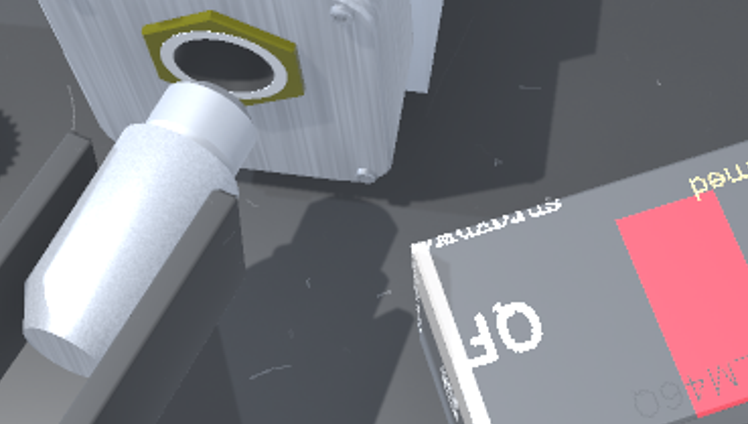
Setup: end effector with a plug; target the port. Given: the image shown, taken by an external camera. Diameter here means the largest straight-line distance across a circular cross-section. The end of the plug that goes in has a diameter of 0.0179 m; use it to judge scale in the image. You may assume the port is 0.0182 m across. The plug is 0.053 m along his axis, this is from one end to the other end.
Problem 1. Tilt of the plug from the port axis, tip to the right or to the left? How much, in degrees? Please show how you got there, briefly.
Tip at [218, 104]
50 mm back along its center line: [73, 338]
If it were straight, that would be at [155, 371]
The difference has a component of 87.0 px to the left
At about 6.26 px/mm, that's 87.0 / 6.26 = 13.9 mm
Its back end leans asin(13.9 / 50) = 16° that way, so its tip points to the right
Answer: Right, 16 degrees
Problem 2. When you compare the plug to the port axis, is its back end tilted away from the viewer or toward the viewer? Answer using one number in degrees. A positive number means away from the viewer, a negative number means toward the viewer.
-2
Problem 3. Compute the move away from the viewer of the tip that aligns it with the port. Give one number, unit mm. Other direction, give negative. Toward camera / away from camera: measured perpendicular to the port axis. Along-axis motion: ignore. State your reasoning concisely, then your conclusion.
Tip at [218, 104], port at [223, 66]
Gap along the axis ≈ 6.3 mm
Pushed straight in, it lands at [225, 74]
Its miss has a component of 7.0 px away from the viewer
Scale that way ≈ 2.66 px/mm
Offset = 7.0 / 2.66 = 2.6 mm
Answer: -2.6
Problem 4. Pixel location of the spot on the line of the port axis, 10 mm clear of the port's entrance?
[212, 115]
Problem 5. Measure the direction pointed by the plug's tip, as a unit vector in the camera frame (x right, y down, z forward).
[0.41, -0.80, 0.45]
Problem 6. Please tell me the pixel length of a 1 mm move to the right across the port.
5.7
